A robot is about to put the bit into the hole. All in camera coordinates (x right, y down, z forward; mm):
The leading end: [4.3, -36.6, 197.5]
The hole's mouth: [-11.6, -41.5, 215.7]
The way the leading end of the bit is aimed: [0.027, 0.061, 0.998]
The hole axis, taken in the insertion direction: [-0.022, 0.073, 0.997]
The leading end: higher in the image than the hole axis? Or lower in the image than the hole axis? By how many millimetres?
6 mm lower

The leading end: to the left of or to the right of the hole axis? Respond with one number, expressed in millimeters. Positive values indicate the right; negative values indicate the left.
16

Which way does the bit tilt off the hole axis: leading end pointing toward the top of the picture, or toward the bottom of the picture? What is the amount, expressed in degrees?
1° up

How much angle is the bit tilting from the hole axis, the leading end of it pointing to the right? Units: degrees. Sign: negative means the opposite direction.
3
